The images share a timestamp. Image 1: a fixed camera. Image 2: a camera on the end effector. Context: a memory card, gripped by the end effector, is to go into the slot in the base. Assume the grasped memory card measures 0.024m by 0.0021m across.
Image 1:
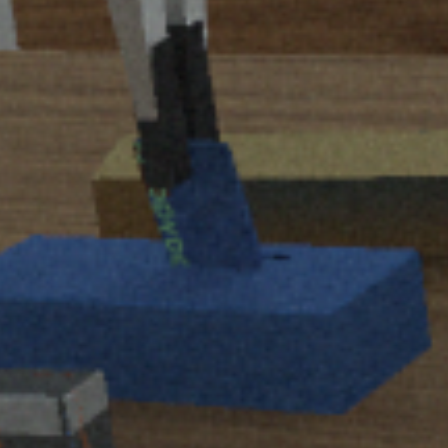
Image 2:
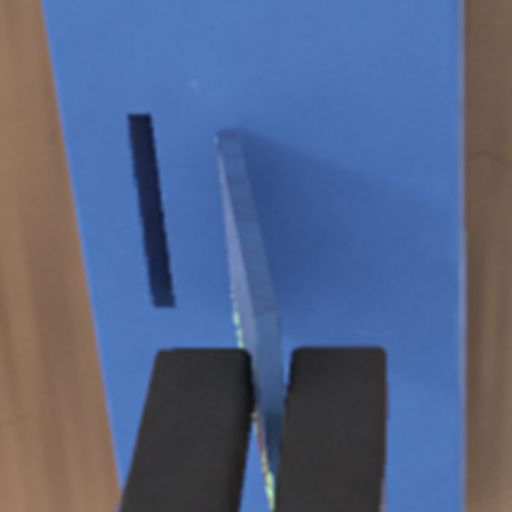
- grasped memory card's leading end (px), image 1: [217, 265]
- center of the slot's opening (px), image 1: [242, 254]
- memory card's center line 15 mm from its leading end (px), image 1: [200, 208]
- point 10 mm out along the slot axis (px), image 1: [236, 212]
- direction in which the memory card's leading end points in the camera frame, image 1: [0.21, 0.88, 0.43]
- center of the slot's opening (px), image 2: [152, 215]
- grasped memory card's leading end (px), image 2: [235, 227]
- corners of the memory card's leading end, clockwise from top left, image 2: [215, 129], [236, 127], [254, 318], [234, 321]
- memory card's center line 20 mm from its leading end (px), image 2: [259, 342]
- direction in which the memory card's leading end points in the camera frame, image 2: [-0.21, -0.53, 0.82]
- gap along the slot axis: 0.5 mm
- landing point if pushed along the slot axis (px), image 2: [236, 225]
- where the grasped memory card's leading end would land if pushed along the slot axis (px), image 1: [218, 267]
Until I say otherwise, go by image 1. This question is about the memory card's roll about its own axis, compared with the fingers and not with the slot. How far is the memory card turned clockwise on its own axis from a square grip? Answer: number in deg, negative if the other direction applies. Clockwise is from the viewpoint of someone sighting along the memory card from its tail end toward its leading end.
-0.1
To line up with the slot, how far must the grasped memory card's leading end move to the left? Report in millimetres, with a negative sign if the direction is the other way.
-5.8
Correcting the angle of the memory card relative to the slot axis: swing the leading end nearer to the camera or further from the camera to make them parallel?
nearer
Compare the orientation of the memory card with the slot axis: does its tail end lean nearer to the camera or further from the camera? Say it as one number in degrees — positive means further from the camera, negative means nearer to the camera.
-12.6
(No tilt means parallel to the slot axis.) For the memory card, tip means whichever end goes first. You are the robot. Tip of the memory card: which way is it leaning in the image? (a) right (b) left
a
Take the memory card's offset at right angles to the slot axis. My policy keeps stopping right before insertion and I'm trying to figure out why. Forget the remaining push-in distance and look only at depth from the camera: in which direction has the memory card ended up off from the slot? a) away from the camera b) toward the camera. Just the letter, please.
b
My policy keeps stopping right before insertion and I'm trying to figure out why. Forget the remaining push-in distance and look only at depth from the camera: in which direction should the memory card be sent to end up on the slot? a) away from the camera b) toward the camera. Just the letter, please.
a
